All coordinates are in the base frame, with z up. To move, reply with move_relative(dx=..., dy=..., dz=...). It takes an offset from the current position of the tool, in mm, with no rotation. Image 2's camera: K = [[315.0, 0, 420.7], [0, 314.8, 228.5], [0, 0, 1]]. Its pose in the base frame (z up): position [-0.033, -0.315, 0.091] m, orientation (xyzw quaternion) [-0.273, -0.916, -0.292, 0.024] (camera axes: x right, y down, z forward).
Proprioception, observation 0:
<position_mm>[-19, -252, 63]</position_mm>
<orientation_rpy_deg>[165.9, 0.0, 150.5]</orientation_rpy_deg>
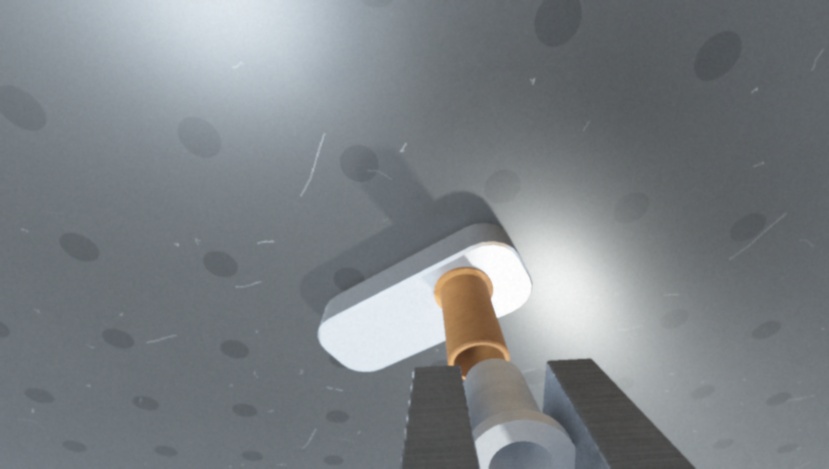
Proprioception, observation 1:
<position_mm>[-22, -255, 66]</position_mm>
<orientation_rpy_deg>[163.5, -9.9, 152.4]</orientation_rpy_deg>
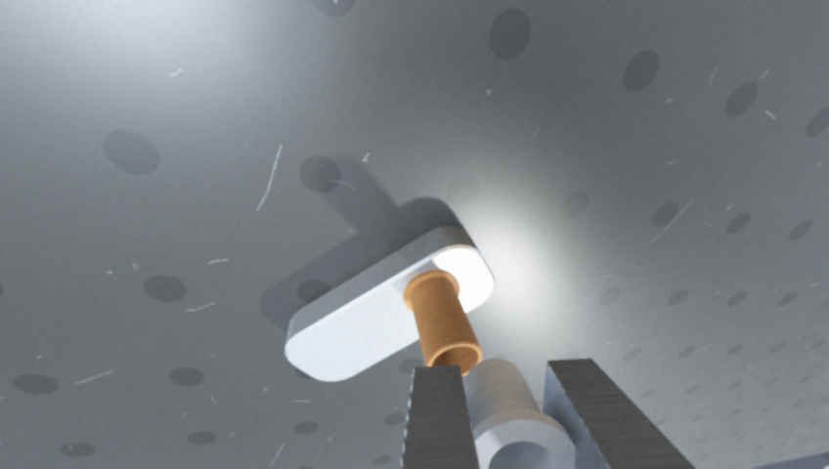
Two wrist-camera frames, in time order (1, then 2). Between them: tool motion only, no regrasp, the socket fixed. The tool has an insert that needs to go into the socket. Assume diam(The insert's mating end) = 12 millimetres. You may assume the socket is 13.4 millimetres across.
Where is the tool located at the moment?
[-22, -255, 66]

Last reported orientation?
[163.5, -9.9, 152.4]

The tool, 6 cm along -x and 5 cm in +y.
move_relative(dx=-60, dy=50, dz=0)
